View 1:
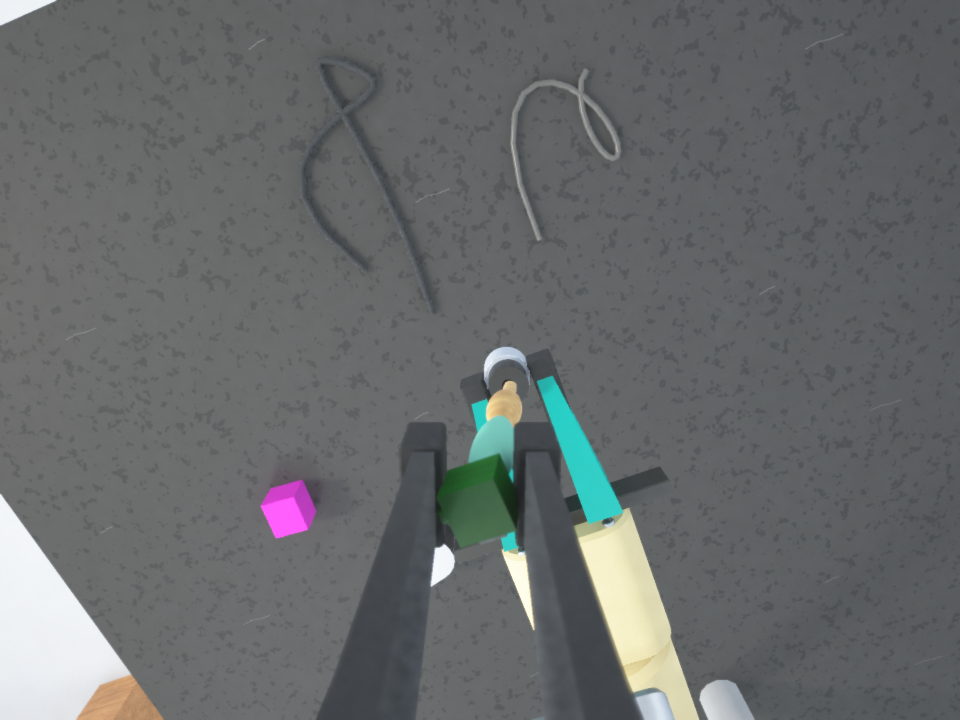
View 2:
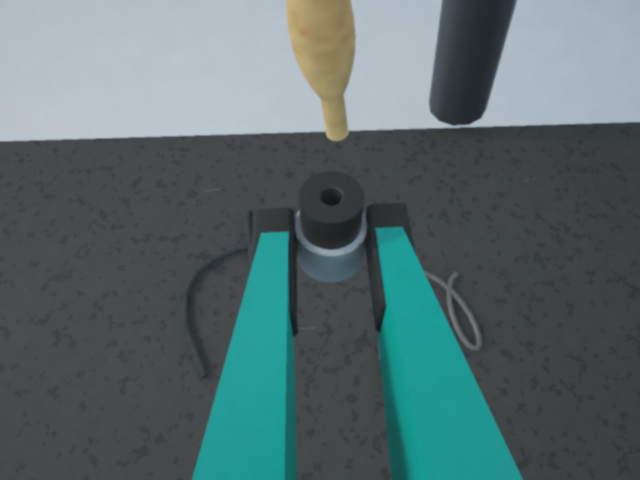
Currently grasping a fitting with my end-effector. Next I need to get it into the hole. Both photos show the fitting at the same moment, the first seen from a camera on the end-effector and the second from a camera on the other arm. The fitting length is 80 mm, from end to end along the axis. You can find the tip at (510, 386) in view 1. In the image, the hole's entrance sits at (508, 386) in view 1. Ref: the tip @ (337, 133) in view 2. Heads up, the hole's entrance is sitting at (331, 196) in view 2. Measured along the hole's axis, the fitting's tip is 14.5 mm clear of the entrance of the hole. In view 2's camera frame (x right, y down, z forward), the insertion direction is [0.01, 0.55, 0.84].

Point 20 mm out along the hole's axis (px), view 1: (511, 404)
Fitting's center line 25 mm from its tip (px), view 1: (503, 414)
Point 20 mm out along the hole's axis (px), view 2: (332, 127)
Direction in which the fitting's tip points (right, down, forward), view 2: [0.15, 0.55, 0.82]
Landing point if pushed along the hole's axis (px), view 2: (336, 181)
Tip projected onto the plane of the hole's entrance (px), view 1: (508, 374)

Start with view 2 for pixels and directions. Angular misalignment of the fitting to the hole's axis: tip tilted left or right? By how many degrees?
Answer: Right, 8°

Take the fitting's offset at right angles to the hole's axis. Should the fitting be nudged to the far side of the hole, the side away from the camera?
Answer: No

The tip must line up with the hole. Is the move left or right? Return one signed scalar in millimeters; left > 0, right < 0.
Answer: 1.0

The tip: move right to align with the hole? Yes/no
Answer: No

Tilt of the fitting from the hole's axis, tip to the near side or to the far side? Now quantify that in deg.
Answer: Near side, 1°
